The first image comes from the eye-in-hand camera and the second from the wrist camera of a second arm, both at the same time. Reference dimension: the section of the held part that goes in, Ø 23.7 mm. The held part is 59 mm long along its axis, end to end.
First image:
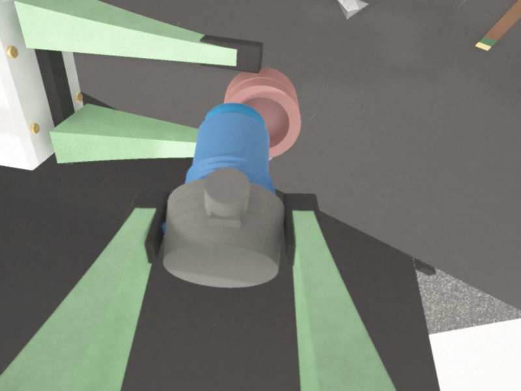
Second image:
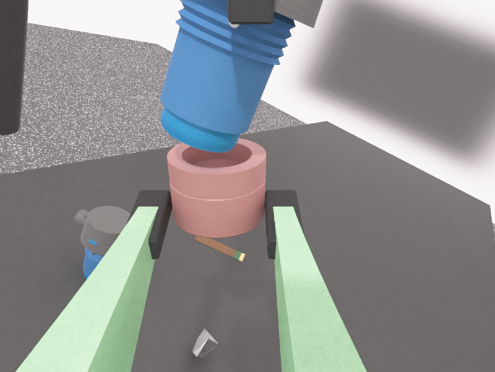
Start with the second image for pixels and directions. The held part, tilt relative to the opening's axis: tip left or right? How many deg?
20.9° left
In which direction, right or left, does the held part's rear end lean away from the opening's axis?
Right
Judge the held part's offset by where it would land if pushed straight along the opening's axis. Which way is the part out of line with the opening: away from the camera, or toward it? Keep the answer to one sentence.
It is out of line toward the camera.
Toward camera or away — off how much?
9.8 mm toward the camera.
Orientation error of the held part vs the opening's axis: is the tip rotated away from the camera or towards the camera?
Away
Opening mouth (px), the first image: (260, 124)
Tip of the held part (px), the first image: (235, 124)
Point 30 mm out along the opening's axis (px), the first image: (260, 162)
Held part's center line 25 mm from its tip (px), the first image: (230, 176)
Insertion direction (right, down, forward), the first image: [0.00, -0.60, 0.80]
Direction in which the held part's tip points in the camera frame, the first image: [0.04, -0.84, 0.54]
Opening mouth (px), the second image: (217, 153)
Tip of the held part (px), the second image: (198, 133)
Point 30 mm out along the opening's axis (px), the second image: (213, 61)
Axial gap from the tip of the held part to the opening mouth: 10.6 mm
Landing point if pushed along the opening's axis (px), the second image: (200, 165)
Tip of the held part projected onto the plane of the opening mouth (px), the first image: (236, 112)
